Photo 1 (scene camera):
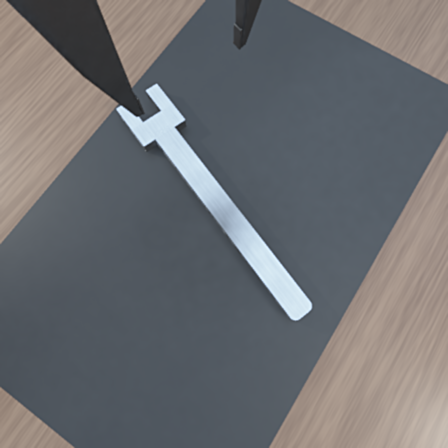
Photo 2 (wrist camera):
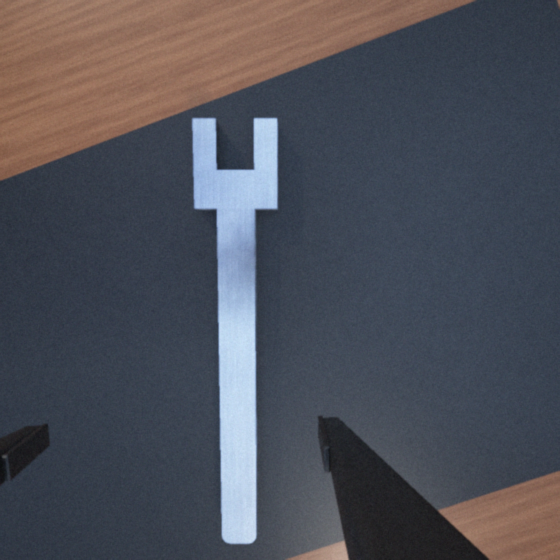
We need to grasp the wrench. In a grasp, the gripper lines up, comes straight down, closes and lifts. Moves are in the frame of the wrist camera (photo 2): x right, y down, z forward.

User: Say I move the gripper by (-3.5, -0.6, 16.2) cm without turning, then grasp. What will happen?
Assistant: A finger hits the wrench on the way in.

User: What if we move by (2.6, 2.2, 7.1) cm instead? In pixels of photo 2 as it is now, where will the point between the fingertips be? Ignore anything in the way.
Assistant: (284, 417)

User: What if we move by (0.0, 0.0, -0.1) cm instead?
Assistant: (182, 431)
